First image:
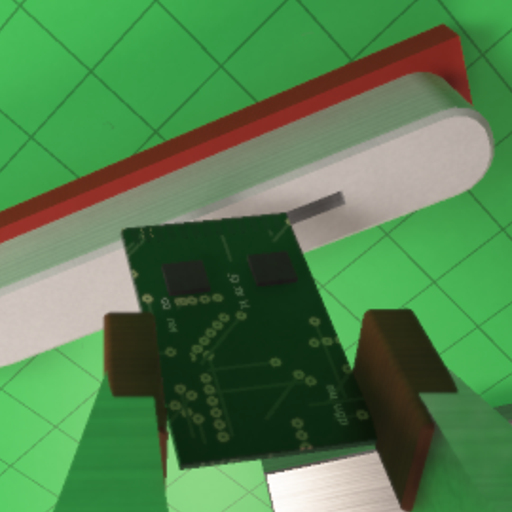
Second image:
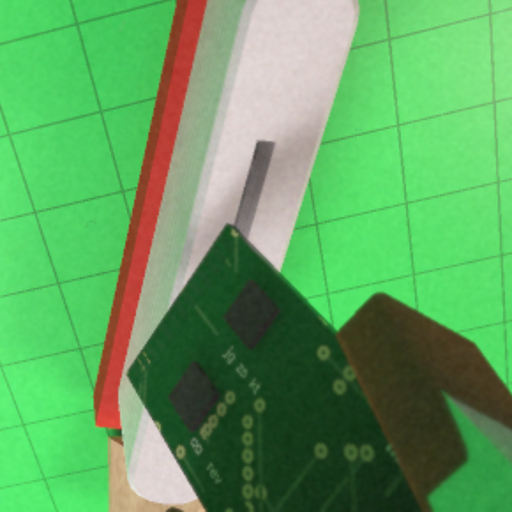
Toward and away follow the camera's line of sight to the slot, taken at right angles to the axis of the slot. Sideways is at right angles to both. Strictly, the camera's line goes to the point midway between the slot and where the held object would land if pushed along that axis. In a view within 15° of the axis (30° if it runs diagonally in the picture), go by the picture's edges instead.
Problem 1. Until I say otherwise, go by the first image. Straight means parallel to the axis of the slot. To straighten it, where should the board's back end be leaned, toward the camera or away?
It should be leaned toward the camera.
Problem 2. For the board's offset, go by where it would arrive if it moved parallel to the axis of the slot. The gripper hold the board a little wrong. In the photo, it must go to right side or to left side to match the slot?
Right side
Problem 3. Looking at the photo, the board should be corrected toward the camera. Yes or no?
No
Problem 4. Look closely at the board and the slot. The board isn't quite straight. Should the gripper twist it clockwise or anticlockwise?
anticlockwise
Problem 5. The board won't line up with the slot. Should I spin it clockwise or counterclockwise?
Spin it 23° counterclockwise.
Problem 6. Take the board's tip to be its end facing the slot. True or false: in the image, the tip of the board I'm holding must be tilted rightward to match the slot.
True
